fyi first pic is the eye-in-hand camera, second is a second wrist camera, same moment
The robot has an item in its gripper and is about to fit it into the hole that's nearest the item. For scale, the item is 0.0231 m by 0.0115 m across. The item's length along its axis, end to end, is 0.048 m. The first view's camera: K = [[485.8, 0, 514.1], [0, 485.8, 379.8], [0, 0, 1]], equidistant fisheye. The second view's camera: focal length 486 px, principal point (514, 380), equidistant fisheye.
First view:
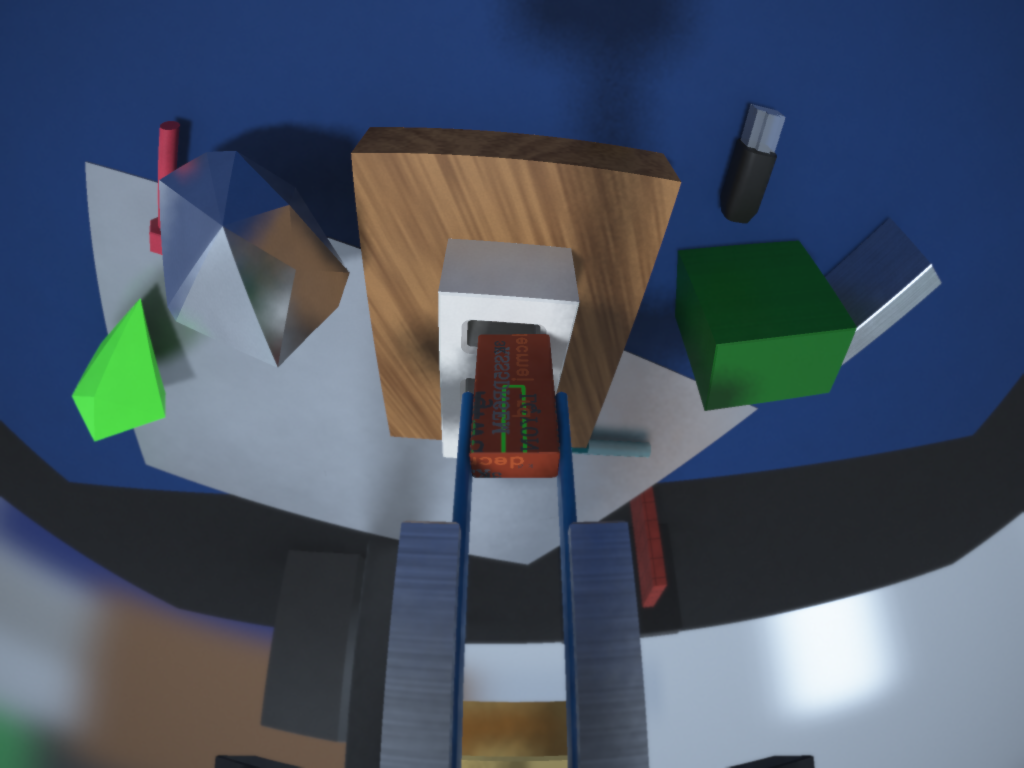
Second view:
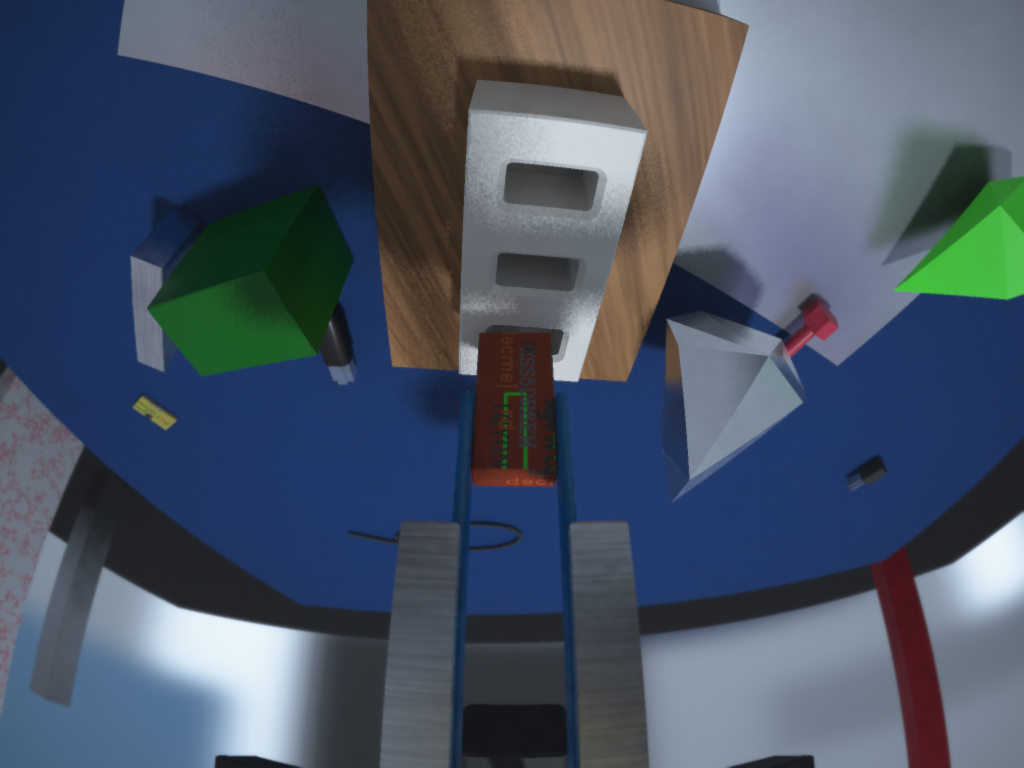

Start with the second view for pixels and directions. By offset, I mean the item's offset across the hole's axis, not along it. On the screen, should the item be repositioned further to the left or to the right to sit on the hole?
It should be repositioned further to the right.
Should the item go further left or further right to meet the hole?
right
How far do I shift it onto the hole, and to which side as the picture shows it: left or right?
3.6 mm to the right
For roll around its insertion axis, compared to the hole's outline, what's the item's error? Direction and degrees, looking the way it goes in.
Counterclockwise 6°
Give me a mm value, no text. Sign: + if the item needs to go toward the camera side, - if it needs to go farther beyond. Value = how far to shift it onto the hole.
-2.1
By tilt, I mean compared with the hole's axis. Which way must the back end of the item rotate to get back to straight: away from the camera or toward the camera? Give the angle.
Toward the camera, 5°
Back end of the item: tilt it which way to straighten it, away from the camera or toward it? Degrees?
Toward the camera, 5°
